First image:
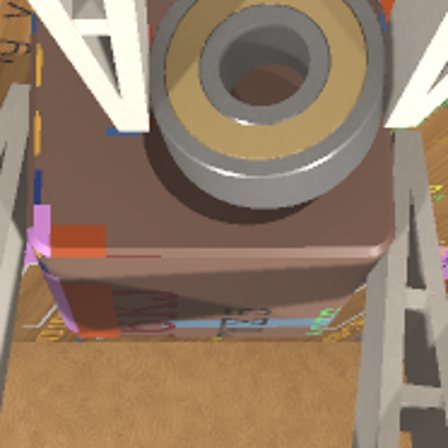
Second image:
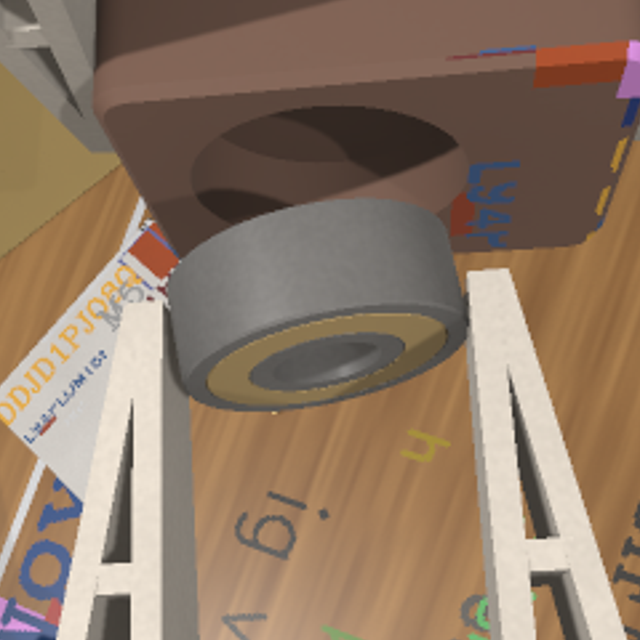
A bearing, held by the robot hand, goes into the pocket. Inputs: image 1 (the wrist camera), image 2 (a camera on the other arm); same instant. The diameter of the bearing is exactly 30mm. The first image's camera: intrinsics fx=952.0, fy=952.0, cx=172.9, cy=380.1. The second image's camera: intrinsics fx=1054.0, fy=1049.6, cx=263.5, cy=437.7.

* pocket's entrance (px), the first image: [245, 126]
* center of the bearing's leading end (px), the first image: [269, 102]
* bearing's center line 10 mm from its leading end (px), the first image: [264, 66]
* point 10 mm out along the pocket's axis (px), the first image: [251, 94]
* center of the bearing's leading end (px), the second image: [306, 270]
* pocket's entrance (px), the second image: [328, 181]
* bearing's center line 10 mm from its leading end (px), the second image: [325, 357]
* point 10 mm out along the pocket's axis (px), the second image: [330, 266]
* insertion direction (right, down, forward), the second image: [0.00, -0.97, 0.25]
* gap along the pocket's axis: 11 mm
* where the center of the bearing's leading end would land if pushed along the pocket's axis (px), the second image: [305, 175]
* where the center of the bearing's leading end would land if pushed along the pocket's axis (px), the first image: [261, 137]

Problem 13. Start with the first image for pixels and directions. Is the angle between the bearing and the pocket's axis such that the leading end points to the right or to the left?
right

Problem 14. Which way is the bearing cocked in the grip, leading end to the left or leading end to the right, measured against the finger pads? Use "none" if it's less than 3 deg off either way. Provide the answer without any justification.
right
